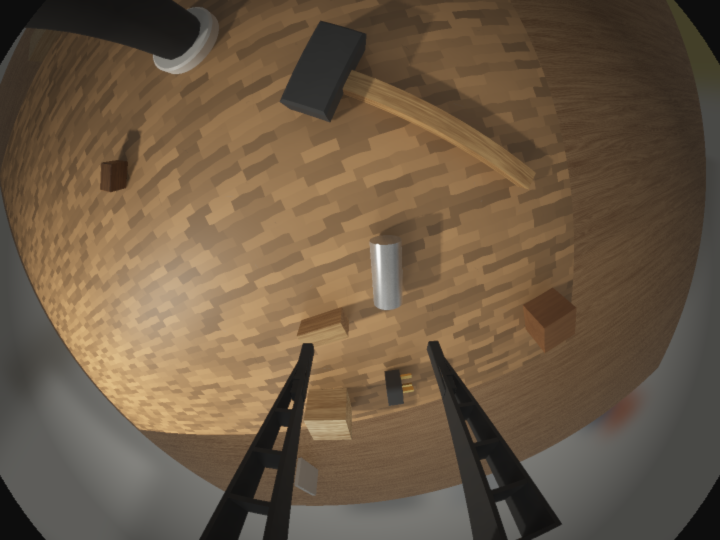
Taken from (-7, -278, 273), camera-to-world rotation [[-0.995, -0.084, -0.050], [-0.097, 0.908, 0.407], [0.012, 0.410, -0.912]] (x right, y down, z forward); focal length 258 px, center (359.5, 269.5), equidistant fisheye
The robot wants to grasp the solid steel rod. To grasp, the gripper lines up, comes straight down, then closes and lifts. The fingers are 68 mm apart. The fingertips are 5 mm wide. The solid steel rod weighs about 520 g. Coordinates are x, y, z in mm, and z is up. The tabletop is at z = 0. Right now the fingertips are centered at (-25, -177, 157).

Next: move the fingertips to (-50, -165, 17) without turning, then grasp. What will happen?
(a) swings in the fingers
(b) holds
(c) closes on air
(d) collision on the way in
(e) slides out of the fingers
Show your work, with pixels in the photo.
Open fingertips: (355, 271) and (417, 271)
Their height above the table: 17 mm
Way in: clear.
The fingers overlap it by 16 mm from their tips.
Width at the pads: 33 mm
Once gripped, the pads press on it about 5° from head-on.
Weight: about 520 g
Center of mass: (387, 272), 2 mm horizontally from the middle of where it's gripped
The pads can hold that.
Answer: b

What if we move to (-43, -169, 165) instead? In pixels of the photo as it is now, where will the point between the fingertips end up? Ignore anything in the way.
(401, 367)

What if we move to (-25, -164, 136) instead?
(367, 341)
